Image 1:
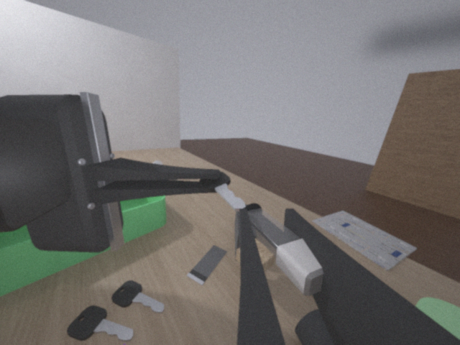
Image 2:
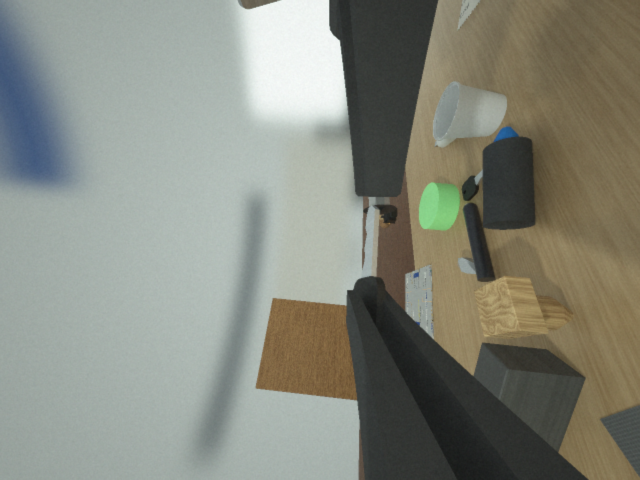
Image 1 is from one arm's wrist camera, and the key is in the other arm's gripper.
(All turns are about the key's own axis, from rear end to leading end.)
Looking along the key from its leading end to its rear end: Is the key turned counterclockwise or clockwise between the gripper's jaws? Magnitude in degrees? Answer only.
counterclockwise, 15°

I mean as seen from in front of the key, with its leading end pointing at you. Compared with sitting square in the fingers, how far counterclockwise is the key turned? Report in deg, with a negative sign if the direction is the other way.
15

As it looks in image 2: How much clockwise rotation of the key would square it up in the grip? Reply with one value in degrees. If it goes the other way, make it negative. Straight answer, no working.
-15

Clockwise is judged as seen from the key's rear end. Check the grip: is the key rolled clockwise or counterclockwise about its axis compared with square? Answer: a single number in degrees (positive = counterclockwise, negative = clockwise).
-15
